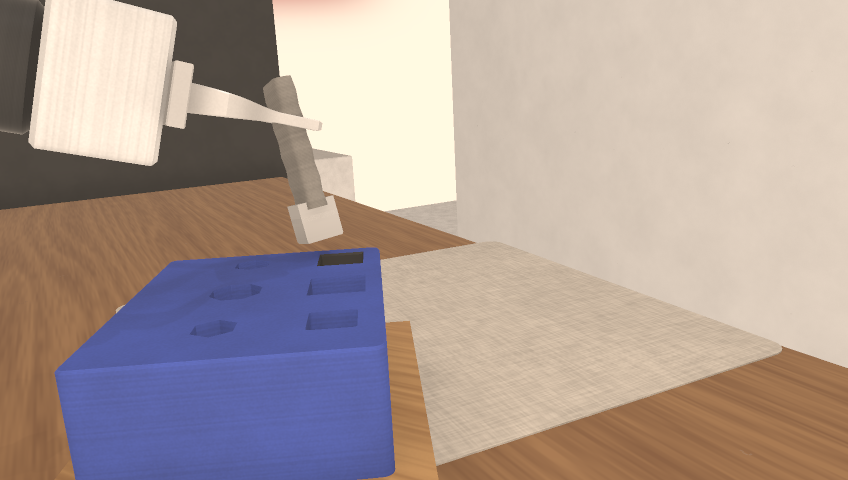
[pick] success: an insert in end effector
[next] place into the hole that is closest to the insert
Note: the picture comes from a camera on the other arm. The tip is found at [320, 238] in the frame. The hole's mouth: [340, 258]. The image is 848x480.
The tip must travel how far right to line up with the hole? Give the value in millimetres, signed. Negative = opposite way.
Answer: 7.7
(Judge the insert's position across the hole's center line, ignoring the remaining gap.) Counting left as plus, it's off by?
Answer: 7.7 mm
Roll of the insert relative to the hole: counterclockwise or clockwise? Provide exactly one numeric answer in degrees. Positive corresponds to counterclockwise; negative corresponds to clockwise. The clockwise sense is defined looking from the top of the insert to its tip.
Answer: 23
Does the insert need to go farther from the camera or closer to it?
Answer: Closer to the camera, by 8.7 mm.
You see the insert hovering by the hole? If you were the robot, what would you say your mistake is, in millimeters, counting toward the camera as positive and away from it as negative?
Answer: -8.7 mm
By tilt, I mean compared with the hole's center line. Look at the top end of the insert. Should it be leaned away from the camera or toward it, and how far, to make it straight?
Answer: Toward the camera, 8 degrees
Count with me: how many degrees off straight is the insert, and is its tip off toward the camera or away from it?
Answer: 8 degrees, toward the camera.
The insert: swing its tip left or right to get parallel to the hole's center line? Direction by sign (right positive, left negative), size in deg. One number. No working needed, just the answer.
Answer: -11
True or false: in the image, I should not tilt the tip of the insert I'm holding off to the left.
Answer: False
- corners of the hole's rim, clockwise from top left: [321, 254], [361, 252], [361, 262], [319, 265]
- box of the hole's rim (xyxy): [319, 252, 361, 265]
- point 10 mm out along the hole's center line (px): [339, 235]
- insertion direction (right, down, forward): [0.05, 0.97, 0.24]
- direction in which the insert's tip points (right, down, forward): [0.25, 0.96, 0.12]
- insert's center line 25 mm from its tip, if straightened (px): [315, 180]
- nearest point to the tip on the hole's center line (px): [339, 242]
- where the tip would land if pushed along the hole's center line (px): [322, 255]
